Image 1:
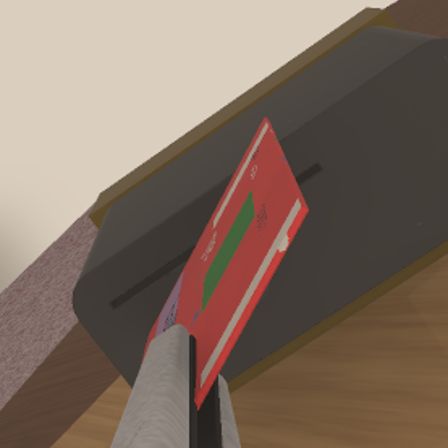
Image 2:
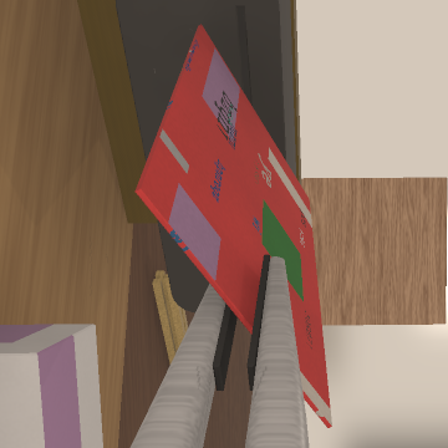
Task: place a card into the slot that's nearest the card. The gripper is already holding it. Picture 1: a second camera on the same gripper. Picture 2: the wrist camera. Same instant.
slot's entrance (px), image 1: [213, 237]
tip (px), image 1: [207, 229]
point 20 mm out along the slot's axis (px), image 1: [215, 269]
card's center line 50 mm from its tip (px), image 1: [198, 309]
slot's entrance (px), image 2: [249, 118]
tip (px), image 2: [259, 120]
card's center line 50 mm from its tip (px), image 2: [254, 213]
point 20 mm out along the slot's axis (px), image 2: [241, 149]
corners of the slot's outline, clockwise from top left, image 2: [236, 10], [243, 10], [259, 207], [253, 207]
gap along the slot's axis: 0.8 mm
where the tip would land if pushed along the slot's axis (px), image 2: [259, 119]
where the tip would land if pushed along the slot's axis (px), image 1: [207, 227]
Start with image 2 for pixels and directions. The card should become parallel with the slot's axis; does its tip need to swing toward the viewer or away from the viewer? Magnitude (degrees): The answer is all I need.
toward, 1°
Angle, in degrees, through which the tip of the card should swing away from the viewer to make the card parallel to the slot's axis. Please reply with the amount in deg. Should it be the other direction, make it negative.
-1
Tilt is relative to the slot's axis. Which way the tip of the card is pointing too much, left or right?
It points too much to the left.
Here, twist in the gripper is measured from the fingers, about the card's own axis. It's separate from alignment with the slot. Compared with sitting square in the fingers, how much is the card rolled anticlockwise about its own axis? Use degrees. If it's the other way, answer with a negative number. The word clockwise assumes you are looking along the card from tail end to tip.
28
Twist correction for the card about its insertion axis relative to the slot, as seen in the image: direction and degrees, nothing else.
clockwise 28°
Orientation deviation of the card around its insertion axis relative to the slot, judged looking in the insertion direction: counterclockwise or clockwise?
counterclockwise
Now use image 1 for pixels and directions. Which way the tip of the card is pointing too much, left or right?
It points too much to the right.
